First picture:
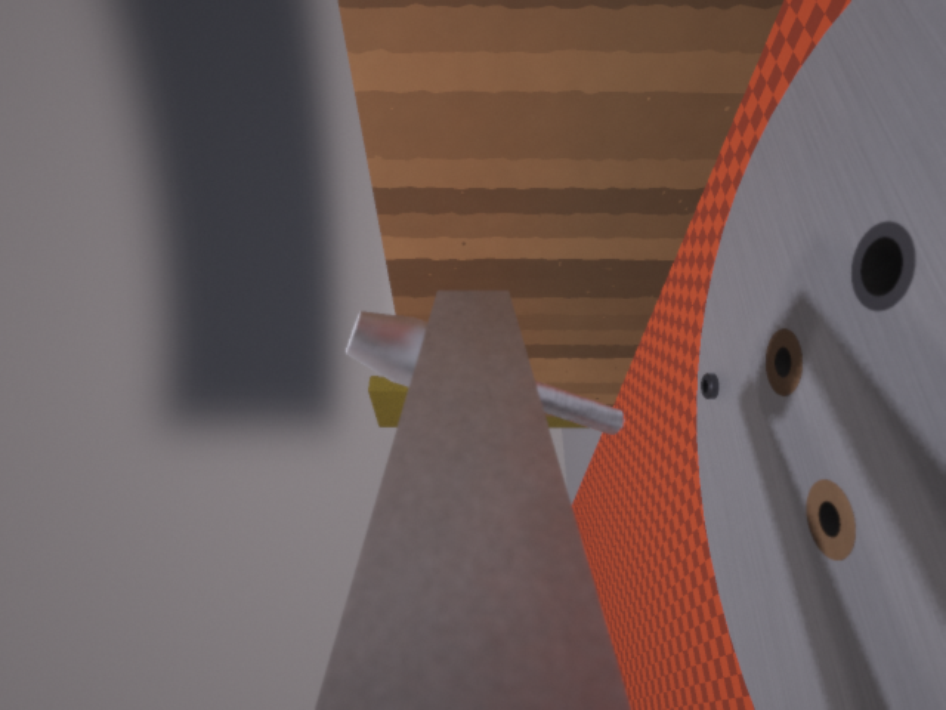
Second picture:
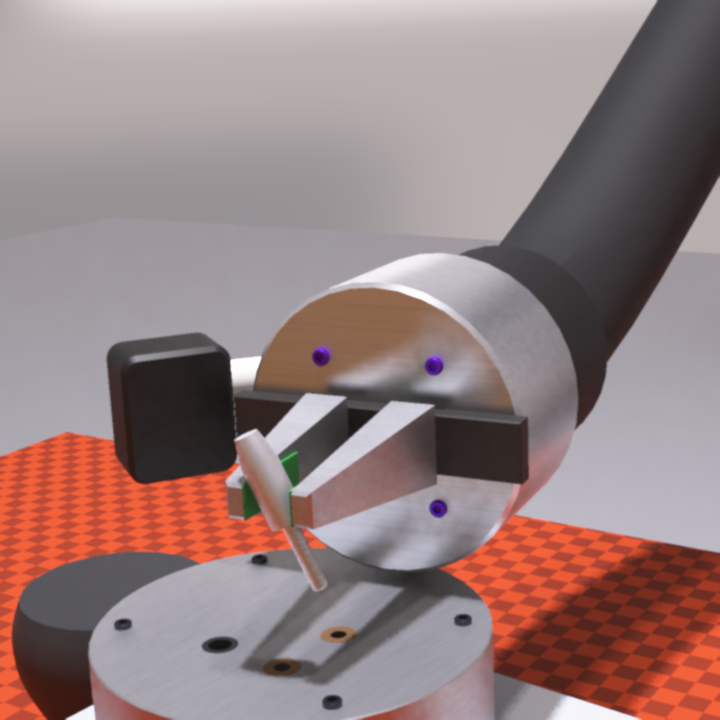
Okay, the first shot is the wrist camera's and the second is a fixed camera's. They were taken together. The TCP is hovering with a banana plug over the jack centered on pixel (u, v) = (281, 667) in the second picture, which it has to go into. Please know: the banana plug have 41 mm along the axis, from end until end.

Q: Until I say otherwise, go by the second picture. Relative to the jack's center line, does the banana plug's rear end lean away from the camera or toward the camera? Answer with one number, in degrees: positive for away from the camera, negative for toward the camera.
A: +9

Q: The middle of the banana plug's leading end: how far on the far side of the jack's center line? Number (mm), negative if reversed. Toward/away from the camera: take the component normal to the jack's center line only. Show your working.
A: The second picture: leading end at (321, 588), jack at (281, 667)
The first picture: leading end at (618, 423), jack at (783, 362)
Let g be the gap along the axis, d the offset away from the second picture's camera, and s the offset to the right in the second picture
s ≈ 10.7 mm
In the second picture it looks 17.7 mm out along the axis: 0.89 g + 0.45 d - 0.01 s = 17.7
In the first picture it looks 21.7 mm out along the axis: 0.88 g - 0.46 d + 0.15 s = 21.7
Solving: g = 21.4 mm, d = -2.7 mm
=> -2.7

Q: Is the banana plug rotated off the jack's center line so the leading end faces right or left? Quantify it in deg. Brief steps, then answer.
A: Leading end at (321, 588)
30 mm back along its center line: (266, 477)
If it were straight, that would be at (314, 469)
The difference has a component of 48.5 px left
At about 4.25 px/mm, that's 48.5 / 4.25 = 11.4 mm
Its rear end leans asin(11.4 / 30) = 22° that way, so its leading end points right
=> 22 degrees right
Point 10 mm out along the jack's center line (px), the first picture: (711, 362)
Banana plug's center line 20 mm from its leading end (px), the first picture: (498, 382)
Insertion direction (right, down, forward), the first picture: [1.00, 0.00, 0.00]
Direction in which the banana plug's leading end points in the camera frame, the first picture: [0.91, 0.32, 0.25]
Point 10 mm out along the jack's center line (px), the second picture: (279, 629)
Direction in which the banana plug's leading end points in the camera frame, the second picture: [0.43, 0.90, 0.11]
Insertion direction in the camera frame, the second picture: [0.04, 0.97, 0.25]
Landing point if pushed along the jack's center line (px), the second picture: (326, 669)
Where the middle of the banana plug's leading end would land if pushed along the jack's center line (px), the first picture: (761, 424)

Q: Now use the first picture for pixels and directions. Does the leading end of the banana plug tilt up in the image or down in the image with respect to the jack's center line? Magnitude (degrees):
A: 17 degrees down

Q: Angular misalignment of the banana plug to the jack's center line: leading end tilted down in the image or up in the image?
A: Down

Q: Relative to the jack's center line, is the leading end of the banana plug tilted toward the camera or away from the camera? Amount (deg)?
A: 17 degrees away
